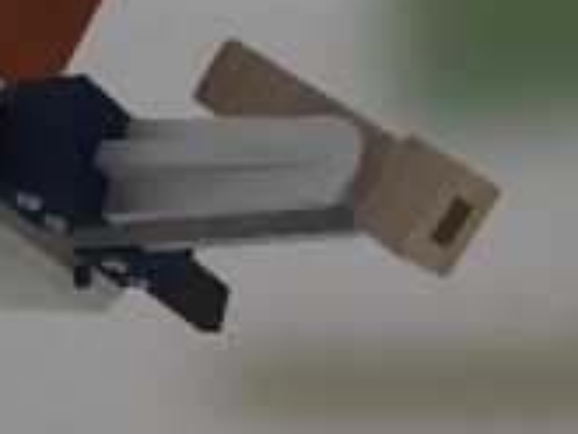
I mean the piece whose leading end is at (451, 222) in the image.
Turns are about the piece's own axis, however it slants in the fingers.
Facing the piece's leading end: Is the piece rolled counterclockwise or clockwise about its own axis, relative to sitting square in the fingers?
counterclockwise

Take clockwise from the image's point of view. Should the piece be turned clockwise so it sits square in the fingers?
yes

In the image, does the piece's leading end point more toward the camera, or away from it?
toward

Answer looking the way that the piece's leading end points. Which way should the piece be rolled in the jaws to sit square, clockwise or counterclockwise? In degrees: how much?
11 degrees counterclockwise
